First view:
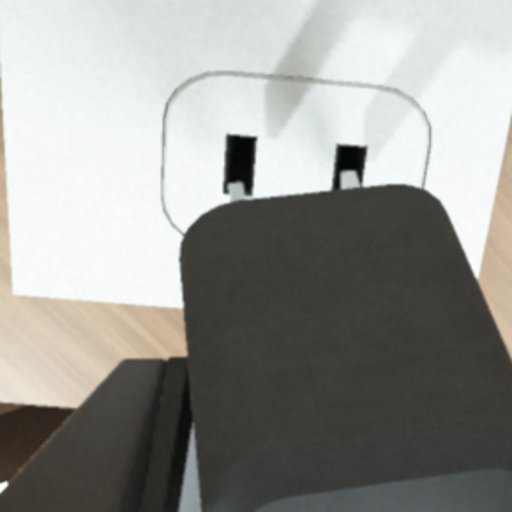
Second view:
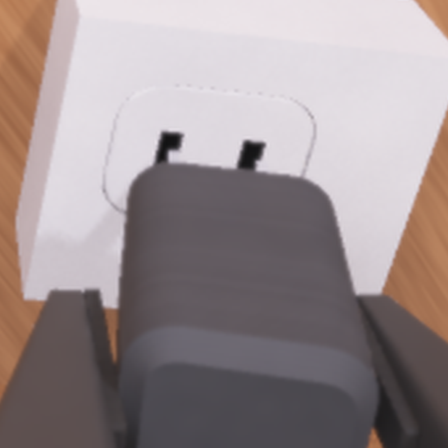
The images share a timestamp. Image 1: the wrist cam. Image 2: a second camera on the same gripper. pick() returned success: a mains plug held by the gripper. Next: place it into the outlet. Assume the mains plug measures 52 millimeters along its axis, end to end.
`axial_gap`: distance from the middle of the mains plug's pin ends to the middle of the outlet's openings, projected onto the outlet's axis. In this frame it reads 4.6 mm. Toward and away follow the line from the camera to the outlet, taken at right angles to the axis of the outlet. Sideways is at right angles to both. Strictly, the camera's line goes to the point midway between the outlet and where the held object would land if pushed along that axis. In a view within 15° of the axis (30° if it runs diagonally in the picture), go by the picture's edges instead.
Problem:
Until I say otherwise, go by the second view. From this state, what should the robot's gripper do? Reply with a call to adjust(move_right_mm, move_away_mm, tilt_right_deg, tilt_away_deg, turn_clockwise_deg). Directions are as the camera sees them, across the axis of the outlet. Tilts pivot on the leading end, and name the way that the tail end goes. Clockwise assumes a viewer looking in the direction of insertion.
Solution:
adjust(-0.3, 0.7, 9, 5, 6)
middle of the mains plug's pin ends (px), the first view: (292, 198)
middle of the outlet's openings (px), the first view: (294, 170)
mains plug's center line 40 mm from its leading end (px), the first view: (357, 466)
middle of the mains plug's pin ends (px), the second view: (215, 173)
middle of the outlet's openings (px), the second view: (207, 159)
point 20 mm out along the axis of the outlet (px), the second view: (240, 245)
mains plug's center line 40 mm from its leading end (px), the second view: (233, 370)
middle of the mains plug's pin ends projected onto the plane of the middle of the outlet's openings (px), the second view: (208, 154)
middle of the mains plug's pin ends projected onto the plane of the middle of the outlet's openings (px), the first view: (294, 176)
